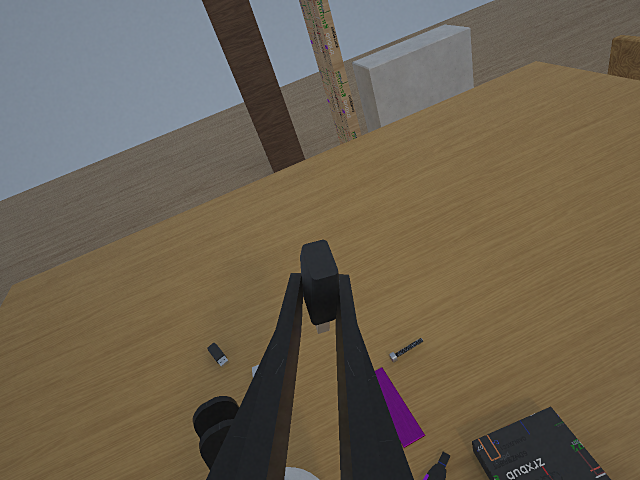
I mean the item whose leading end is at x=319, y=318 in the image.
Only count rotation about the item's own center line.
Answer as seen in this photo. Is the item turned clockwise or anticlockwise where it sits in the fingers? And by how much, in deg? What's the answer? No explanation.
Anticlockwise, 19°

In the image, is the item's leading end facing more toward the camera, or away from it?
Away
